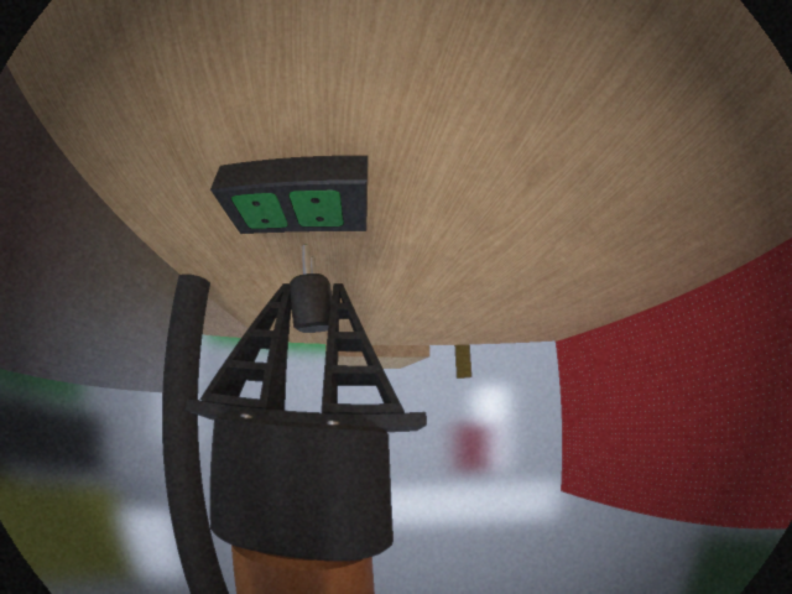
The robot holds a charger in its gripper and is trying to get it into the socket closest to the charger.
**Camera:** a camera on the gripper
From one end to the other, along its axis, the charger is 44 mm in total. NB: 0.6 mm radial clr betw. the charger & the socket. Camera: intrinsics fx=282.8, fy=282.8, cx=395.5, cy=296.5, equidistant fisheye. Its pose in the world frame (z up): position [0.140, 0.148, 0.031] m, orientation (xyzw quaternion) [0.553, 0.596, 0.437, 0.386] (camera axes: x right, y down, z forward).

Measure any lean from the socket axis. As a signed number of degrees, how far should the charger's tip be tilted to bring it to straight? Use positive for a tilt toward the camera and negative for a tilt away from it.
-4°

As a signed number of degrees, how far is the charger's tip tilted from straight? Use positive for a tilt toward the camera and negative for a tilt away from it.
+4°

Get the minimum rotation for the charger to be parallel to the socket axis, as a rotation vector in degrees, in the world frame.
[8, -6, 0]

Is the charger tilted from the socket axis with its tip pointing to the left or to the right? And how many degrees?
left, 10 deg

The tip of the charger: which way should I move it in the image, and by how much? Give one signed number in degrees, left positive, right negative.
-10°

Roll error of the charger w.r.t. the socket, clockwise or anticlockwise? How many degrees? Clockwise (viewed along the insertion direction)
0 deg

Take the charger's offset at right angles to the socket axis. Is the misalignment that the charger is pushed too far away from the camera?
Yes

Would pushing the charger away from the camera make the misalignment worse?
Yes

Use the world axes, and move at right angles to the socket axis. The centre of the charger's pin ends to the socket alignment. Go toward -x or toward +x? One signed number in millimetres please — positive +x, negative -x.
-3

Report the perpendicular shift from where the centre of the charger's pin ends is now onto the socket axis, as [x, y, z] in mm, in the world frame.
[-2.6, 2.7, 0.0]

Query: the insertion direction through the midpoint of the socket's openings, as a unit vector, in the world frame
[0.00, 0.00, -1.00]

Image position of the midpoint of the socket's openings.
[317, 210]

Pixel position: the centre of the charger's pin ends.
[308, 252]

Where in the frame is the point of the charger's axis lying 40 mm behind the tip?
[314, 322]

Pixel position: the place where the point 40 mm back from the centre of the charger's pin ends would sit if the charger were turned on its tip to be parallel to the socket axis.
[302, 321]

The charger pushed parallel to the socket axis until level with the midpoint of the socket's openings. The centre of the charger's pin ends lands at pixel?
[313, 212]
